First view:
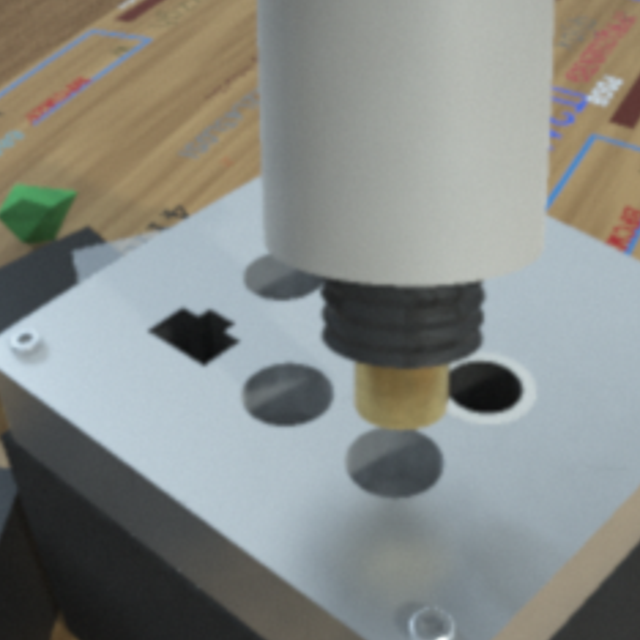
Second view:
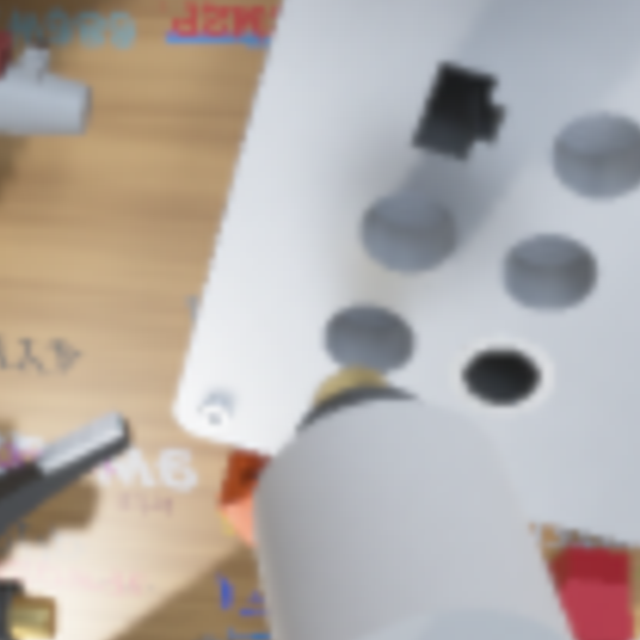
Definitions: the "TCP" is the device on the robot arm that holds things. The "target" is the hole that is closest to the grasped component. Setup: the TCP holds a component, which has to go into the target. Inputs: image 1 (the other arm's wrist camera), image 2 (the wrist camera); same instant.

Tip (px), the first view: (401, 408)
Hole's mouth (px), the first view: (394, 461)
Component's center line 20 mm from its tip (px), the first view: (403, 245)
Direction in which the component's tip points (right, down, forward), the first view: [0.03, 0.79, 0.61]
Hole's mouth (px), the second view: (368, 341)
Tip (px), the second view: (352, 400)
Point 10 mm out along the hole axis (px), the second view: (361, 392)
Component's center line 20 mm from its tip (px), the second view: (380, 501)
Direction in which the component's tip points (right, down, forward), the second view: [-0.22, -0.52, 0.82]
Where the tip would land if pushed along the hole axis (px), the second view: (360, 346)
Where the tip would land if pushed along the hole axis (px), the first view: (398, 469)
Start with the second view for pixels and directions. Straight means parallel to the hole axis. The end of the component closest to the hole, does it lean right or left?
It leans left.
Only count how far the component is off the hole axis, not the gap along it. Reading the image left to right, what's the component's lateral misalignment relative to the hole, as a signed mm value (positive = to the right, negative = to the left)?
-1.0 mm
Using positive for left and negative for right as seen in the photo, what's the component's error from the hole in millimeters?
+1.0 mm
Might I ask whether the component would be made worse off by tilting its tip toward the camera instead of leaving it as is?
No
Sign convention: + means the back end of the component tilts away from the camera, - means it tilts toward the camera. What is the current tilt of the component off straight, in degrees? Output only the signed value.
-9.1
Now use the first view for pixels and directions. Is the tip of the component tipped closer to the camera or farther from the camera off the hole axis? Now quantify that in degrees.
16.5 degrees closer
